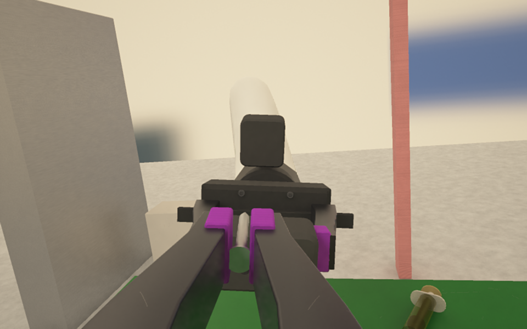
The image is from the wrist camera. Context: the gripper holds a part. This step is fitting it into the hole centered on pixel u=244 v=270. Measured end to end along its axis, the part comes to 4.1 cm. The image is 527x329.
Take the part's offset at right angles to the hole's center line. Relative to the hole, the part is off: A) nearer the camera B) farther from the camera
A
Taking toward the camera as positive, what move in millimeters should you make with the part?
-29 mm
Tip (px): (244, 212)
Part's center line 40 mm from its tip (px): (239, 258)
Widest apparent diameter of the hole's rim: 10 px
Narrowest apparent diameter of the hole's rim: 9 px
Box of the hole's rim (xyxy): [239, 265, 249, 274]
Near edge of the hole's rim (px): (245, 265)
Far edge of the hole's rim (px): (243, 274)
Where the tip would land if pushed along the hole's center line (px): (246, 206)
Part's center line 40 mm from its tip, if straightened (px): (234, 258)
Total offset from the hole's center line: 30 mm
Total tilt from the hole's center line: 2°
